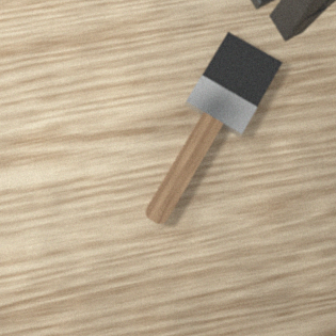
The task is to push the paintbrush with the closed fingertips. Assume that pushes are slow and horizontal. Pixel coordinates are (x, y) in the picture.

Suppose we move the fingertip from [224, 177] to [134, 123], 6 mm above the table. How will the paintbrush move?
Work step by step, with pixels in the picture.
In the picture, it goes mostly left.
The center of mass is at [215, 114].
The push's line passes below the center of mass.
Pushing left, below the center of mass, turns it clockwise.
Answer: It slides, and turns clockwise by about 45° (seen from above).
